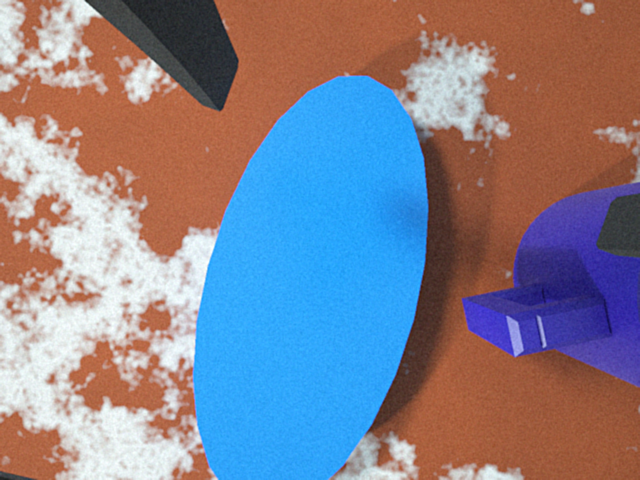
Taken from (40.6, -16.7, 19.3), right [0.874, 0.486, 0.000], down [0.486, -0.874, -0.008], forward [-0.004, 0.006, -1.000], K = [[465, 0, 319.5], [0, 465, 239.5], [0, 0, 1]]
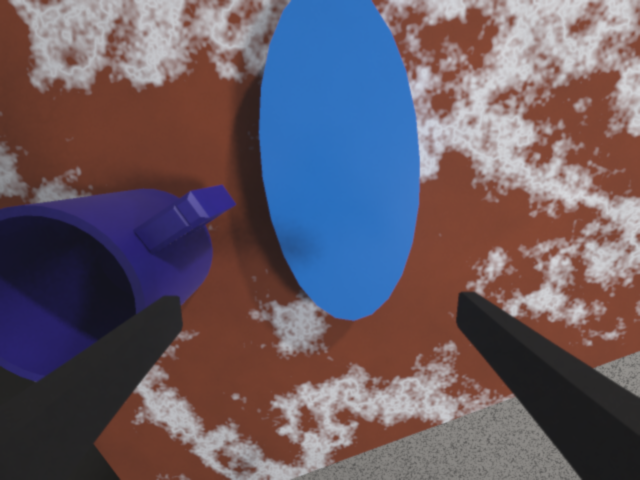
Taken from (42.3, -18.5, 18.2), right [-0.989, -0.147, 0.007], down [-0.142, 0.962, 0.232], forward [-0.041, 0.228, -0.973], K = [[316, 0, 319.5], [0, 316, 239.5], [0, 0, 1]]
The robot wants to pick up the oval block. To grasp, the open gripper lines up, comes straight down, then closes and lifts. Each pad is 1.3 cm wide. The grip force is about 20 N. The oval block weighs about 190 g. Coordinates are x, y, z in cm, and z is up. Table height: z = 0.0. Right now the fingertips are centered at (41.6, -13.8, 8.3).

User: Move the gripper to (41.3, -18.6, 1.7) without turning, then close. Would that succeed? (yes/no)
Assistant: yes

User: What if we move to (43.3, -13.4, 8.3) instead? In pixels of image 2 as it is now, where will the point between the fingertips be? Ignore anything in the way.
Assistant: (266, 313)

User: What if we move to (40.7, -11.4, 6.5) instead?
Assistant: (330, 345)

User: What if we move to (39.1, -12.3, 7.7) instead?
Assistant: (379, 347)

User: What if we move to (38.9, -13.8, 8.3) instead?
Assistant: (395, 319)

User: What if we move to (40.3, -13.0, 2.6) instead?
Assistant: (340, 278)

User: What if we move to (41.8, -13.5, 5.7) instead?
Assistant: (313, 287)

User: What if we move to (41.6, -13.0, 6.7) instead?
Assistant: (316, 308)

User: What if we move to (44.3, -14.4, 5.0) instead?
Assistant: (259, 255)
